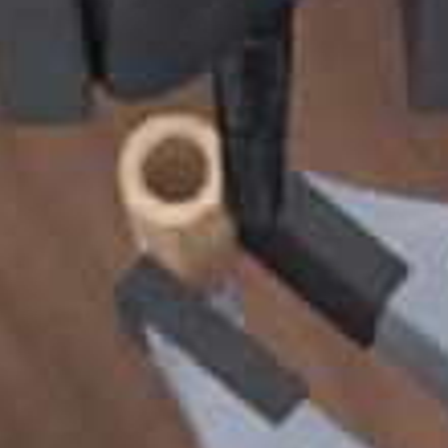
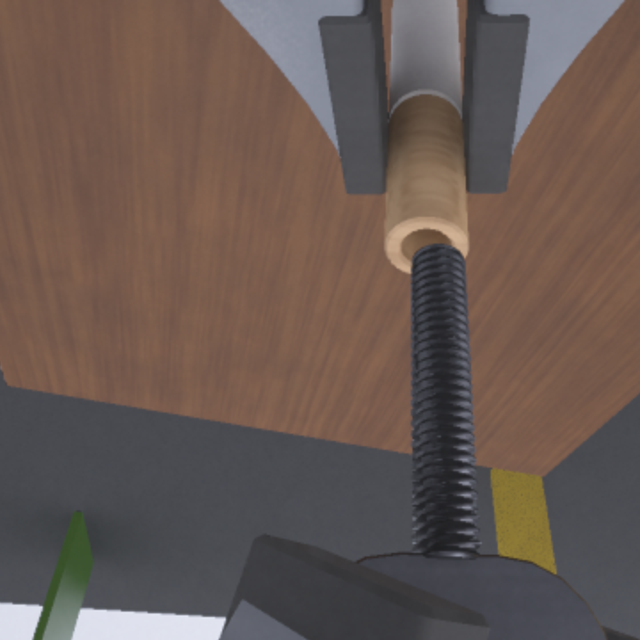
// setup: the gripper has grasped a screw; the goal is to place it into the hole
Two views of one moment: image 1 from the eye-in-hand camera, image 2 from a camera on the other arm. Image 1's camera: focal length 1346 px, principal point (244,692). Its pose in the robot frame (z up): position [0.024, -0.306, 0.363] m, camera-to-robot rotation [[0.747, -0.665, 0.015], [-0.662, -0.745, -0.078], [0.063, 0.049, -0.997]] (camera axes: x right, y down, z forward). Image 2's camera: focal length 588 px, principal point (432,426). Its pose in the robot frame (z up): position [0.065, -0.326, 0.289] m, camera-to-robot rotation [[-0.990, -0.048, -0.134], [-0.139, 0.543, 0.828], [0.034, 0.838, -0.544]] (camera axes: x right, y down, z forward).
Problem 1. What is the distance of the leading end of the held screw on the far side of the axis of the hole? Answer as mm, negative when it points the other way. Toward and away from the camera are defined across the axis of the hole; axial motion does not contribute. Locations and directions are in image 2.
-11
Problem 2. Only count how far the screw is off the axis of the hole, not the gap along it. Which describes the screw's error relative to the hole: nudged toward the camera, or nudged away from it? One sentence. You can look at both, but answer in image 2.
It's nudged toward the camera.
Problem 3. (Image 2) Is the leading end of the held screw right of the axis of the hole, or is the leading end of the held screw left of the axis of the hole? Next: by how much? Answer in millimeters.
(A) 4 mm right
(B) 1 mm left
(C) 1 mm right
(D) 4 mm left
C
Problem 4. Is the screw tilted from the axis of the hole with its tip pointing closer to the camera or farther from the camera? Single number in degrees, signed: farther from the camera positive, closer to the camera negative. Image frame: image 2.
1
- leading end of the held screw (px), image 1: (253,199)
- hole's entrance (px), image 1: (175,168)
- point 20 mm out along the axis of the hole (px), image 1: (159,64)
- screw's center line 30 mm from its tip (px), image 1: (250,22)
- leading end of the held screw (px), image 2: (438,261)
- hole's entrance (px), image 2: (426,250)
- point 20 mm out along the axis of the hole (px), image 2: (427,379)
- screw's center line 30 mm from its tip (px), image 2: (445,533)
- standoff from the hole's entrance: 12 mm
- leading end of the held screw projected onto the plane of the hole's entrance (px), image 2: (436,181)
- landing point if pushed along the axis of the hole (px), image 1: (254,249)
